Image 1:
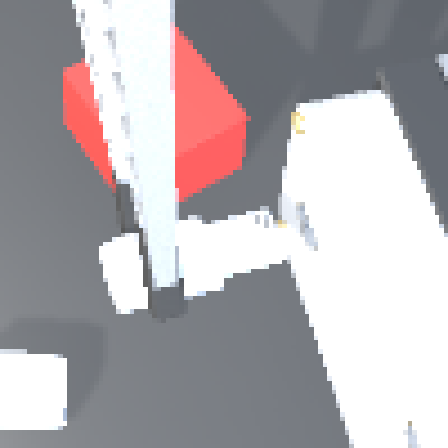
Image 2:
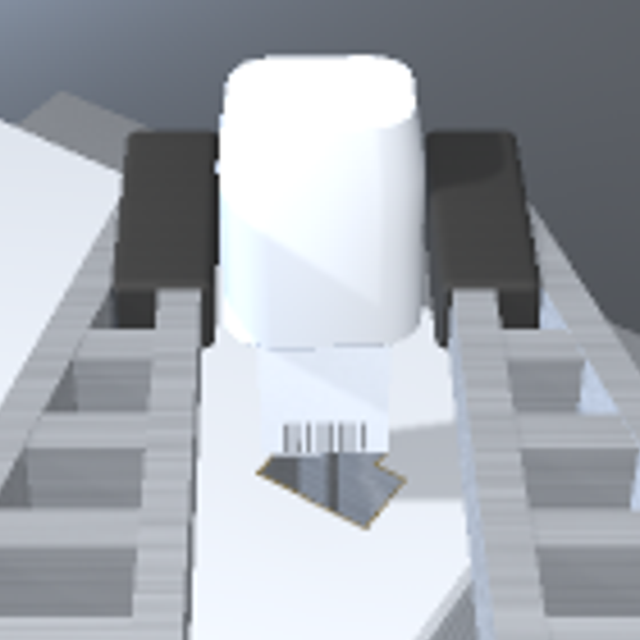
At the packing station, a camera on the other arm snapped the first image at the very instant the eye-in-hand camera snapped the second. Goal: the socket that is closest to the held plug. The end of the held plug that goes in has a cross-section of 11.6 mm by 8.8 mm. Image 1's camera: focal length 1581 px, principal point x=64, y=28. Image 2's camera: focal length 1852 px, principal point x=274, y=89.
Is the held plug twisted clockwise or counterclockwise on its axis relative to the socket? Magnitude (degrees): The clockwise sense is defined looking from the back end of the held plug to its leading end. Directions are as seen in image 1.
counterclockwise, 34°
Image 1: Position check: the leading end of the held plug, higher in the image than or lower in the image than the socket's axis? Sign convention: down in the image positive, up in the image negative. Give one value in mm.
-0.3
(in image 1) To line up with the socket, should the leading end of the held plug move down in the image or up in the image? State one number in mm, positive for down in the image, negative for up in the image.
+0.3
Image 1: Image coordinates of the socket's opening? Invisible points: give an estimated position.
x=307, y=227
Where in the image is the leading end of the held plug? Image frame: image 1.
x=276, y=233
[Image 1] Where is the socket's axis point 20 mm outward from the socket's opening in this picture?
x=218, y=246
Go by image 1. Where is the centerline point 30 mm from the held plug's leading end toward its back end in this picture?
x=143, y=269
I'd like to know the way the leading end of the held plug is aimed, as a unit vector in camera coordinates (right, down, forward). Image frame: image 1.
[0.96, -0.25, 0.11]
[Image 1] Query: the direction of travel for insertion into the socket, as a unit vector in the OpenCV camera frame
[0.98, -0.19, 0.11]
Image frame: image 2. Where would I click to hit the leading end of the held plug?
x=324, y=430
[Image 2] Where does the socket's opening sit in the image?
x=331, y=476
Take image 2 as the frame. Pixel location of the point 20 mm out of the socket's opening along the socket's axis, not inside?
x=334, y=323
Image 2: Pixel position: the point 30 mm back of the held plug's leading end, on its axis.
x=321, y=167
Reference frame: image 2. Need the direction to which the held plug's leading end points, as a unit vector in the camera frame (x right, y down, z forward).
[0.02, 0.84, 0.55]
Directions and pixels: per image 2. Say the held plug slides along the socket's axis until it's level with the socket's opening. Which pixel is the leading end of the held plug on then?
x=323, y=482
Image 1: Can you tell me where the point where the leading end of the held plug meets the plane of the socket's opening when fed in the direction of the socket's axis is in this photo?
x=308, y=226
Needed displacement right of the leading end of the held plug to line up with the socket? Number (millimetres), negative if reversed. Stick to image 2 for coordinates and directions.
+0.7
